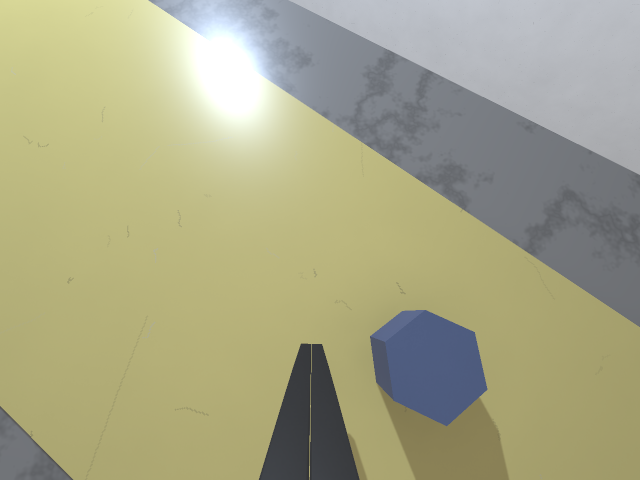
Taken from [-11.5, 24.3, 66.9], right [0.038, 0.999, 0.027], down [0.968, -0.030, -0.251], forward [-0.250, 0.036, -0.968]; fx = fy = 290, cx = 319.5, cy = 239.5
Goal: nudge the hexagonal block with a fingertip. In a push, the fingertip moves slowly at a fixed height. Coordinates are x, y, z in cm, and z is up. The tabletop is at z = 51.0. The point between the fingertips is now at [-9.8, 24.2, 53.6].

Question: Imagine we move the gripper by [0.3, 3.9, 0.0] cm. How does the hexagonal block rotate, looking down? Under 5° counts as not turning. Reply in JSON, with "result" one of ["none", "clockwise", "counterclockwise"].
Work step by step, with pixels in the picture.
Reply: The push goes from [311, 356] to [402, 360].
In the picture, it goes mostly right.
The center of mass is at [421, 359]. Projected to the push's height, it's at [429, 362].
The push's line passes through the center of mass.
Pushing right, through the center of mass, slides it with almost no turn.
Answer: {"result": "none"}

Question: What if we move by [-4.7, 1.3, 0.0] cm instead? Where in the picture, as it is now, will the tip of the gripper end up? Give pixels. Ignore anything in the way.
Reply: [335, 248]

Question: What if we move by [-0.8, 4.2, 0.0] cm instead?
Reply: [406, 333]
